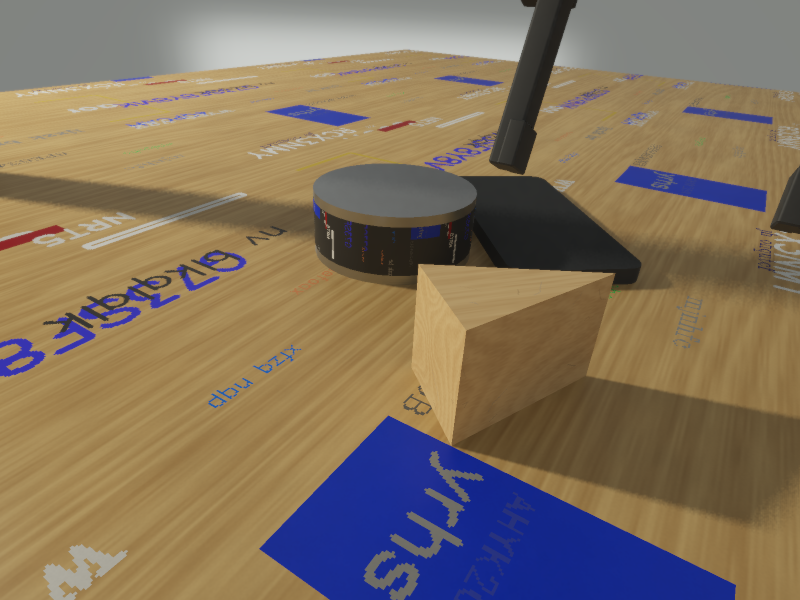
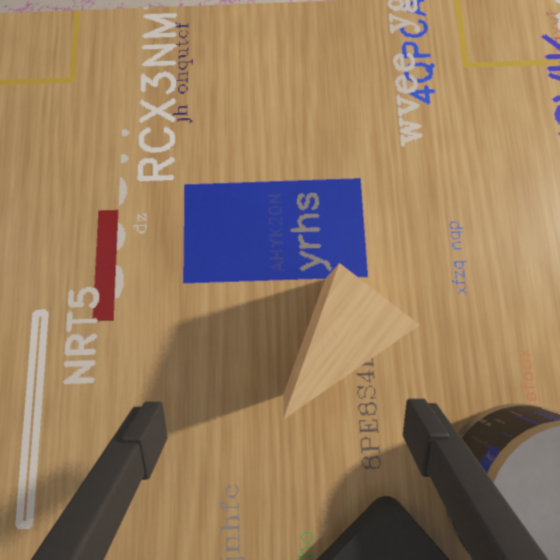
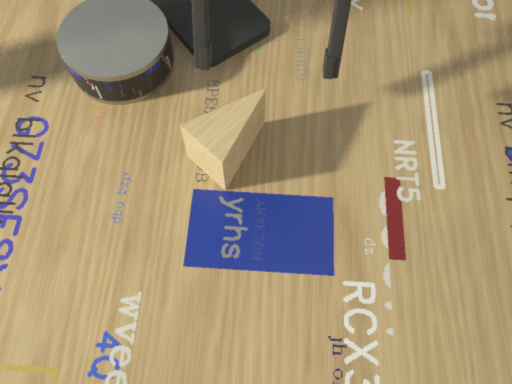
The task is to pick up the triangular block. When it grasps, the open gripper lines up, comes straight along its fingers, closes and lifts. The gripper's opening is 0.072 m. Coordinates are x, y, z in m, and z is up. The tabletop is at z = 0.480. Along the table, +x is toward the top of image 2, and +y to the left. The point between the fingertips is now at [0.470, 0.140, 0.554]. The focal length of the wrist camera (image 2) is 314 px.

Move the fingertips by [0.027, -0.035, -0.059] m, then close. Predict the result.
It's held firmly, and lifts cleanly.

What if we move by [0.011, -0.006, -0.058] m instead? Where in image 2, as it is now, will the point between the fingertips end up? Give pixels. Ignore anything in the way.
[296, 359]

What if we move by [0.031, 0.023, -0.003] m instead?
[215, 315]

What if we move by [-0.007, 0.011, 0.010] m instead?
[244, 458]

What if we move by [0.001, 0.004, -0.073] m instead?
[276, 377]
